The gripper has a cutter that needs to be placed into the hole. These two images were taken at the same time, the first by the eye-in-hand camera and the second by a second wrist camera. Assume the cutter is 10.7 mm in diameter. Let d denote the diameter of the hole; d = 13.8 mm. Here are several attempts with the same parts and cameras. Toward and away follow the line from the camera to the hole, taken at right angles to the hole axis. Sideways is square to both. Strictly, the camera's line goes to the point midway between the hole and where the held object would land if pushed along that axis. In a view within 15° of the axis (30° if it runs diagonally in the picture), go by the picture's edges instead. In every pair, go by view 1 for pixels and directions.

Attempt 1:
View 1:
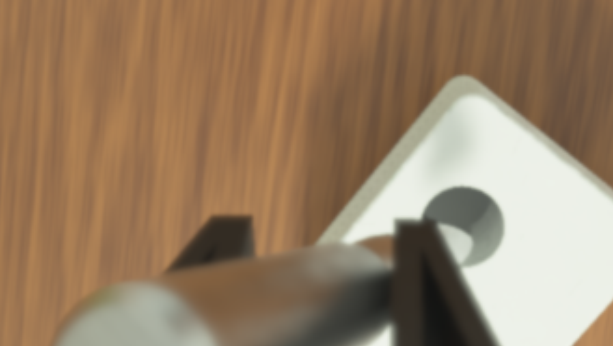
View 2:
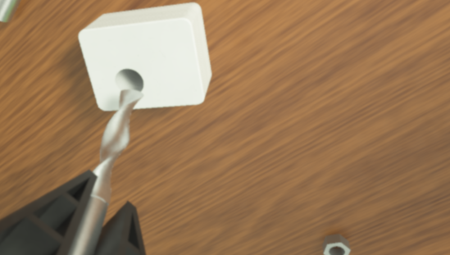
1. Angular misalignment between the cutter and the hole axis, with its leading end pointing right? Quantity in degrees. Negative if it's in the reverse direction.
10
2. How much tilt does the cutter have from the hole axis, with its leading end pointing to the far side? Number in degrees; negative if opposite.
15
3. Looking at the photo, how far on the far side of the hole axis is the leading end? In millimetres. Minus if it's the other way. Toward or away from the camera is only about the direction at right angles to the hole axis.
2
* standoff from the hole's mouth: 9 mm

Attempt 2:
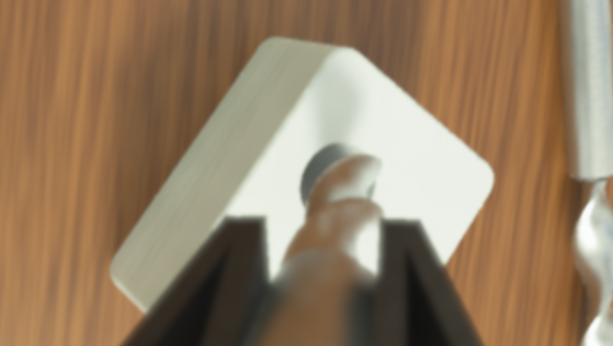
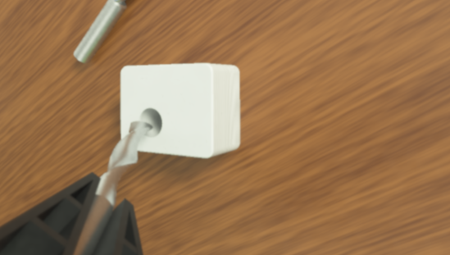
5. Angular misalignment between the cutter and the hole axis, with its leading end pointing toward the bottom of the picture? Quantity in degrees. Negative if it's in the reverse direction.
-13
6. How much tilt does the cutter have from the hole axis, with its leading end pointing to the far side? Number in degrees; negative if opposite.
30
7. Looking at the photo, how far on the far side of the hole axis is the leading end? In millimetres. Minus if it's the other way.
-1
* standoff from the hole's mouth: 5 mm

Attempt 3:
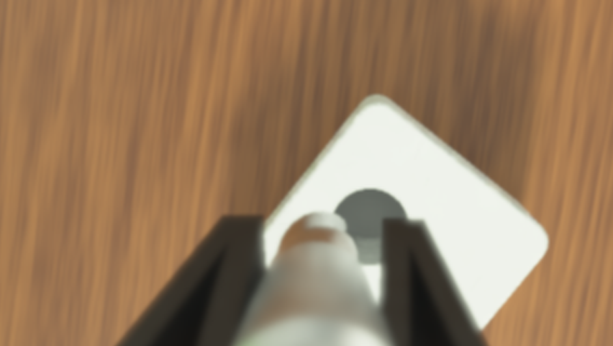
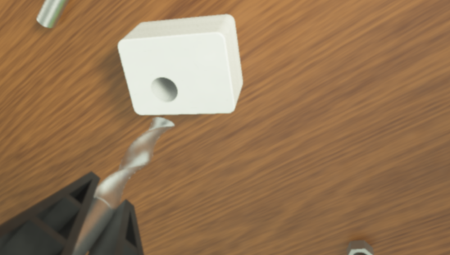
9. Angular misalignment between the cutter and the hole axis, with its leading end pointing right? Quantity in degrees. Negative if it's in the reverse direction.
-3
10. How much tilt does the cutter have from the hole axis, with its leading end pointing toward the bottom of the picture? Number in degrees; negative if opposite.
6
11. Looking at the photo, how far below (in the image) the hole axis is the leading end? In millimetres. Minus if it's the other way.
-1
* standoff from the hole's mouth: 18 mm

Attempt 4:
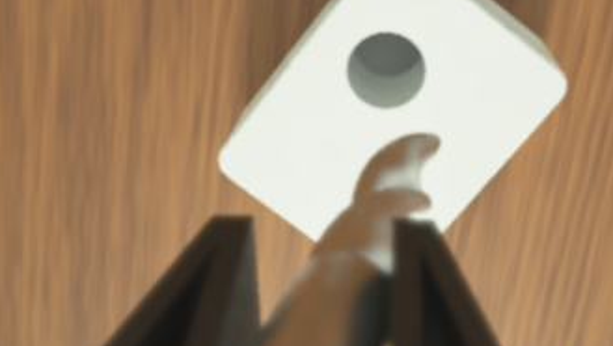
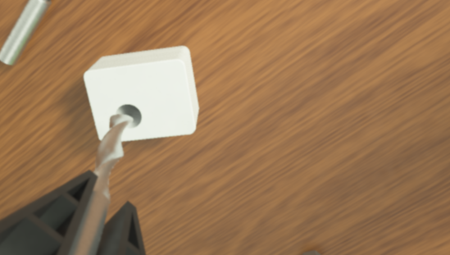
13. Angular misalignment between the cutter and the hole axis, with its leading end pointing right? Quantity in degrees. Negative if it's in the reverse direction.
7
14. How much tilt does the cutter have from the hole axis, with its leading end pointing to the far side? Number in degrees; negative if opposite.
3
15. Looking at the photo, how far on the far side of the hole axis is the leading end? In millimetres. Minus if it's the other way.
8
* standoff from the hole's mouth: 22 mm

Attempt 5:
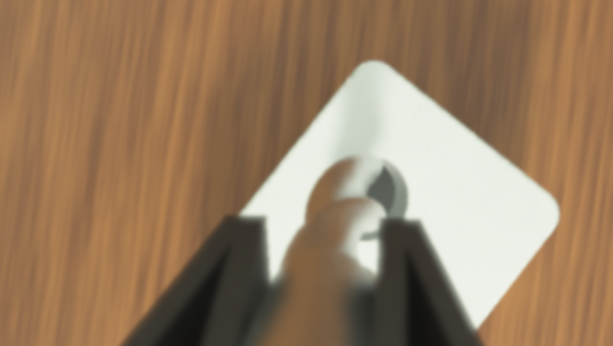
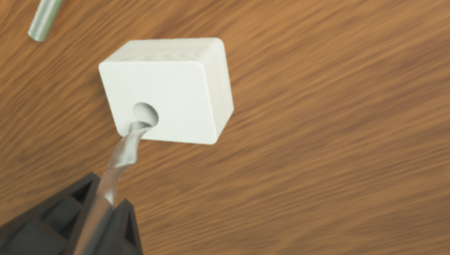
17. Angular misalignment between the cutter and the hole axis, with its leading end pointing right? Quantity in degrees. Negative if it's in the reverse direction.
6
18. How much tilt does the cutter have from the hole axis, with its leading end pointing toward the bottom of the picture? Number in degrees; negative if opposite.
-11
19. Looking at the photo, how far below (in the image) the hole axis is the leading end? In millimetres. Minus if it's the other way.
-3
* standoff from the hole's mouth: 4 mm

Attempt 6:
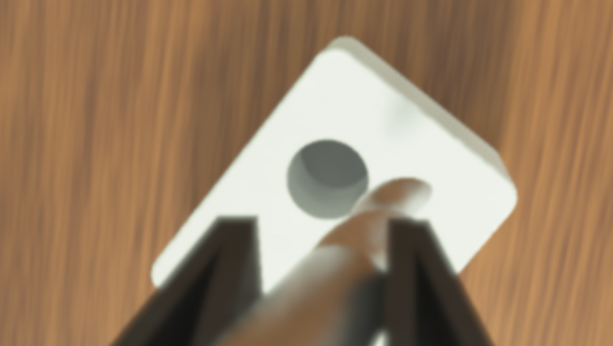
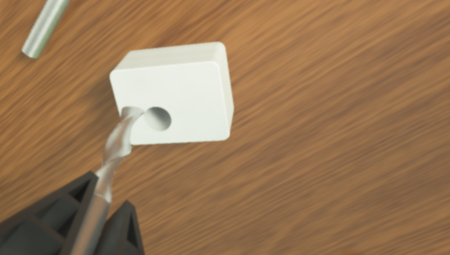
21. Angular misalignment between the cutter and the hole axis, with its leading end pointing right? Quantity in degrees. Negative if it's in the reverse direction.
7
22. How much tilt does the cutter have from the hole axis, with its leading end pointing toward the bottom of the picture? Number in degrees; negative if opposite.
4
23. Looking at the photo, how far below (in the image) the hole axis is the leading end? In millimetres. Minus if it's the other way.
1
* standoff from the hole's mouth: 10 mm
